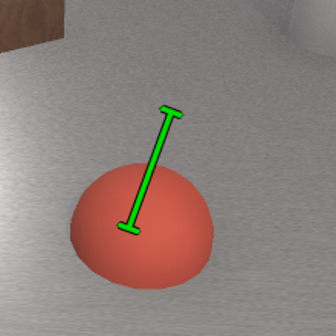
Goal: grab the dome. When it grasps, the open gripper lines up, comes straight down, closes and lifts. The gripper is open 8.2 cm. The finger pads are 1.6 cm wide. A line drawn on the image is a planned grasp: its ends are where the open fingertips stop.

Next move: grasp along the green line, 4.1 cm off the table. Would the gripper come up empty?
Yes
